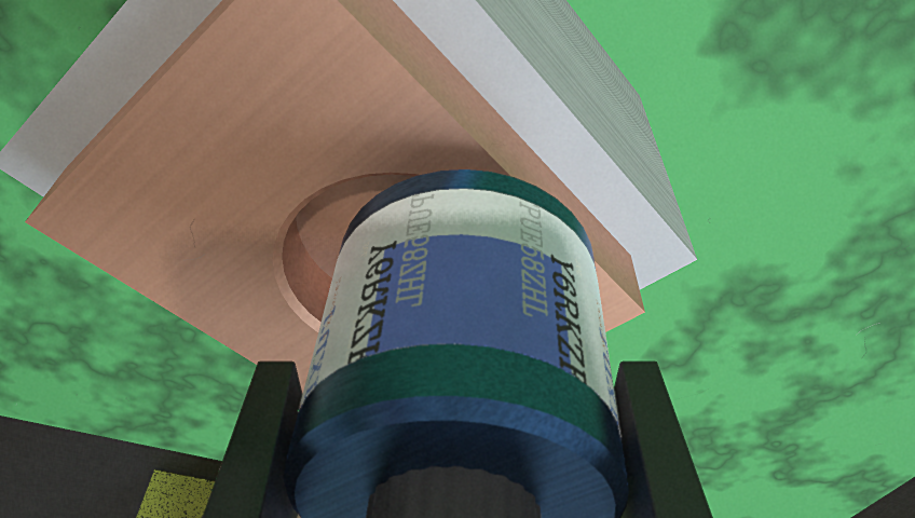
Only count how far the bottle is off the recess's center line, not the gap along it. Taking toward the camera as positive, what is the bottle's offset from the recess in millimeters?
9 mm
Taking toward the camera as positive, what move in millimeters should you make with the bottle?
-9 mm
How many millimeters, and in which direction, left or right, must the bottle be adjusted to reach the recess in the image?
13 mm, left
